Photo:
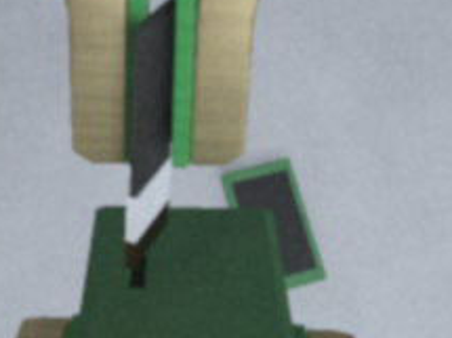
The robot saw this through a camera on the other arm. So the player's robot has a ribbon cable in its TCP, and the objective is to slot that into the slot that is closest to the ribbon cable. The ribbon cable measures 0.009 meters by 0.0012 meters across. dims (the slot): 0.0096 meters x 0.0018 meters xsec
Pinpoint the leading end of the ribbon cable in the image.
[146, 245]
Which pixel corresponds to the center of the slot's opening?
[138, 260]
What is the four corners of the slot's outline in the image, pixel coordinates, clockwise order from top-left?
[133, 236], [147, 236], [144, 287], [128, 287]
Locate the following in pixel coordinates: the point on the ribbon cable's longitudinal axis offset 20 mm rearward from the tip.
[154, 99]
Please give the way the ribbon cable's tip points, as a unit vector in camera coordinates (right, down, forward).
[-0.07, 0.90, 0.42]
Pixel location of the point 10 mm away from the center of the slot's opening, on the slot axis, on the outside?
[139, 189]
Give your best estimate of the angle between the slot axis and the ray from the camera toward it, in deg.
52.5
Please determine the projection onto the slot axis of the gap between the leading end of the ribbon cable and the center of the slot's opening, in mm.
3.4
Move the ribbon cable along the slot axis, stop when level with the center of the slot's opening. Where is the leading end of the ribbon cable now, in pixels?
[146, 269]
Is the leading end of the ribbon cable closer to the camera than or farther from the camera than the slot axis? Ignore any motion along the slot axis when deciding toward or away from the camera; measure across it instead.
Closer
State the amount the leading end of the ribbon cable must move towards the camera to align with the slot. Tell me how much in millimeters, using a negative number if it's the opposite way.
-1.6
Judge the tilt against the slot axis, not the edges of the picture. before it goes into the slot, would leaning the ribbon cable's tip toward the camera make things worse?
no
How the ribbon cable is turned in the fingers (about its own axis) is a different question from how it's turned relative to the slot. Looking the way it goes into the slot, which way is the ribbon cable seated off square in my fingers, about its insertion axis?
Clockwise
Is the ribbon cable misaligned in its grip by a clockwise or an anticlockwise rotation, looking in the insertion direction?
Clockwise
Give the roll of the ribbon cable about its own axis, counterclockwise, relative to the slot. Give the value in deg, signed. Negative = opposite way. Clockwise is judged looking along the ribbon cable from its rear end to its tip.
-24.2
